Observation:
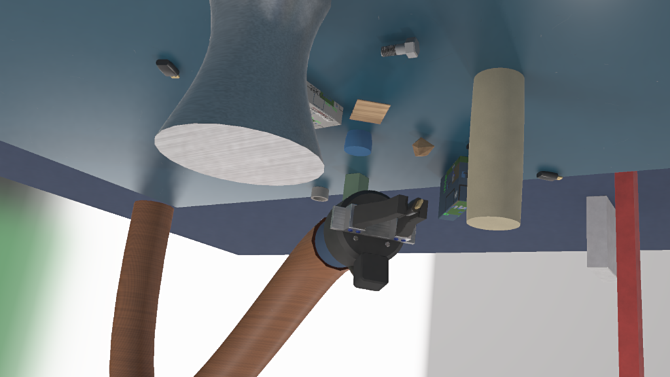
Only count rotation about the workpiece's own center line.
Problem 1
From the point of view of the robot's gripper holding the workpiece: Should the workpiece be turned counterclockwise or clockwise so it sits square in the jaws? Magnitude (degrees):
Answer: 21.3 degrees clockwise
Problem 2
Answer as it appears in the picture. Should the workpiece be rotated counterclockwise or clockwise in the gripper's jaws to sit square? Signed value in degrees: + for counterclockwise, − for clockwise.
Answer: 21.3
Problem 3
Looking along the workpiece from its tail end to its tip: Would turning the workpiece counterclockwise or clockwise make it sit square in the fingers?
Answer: Clockwise
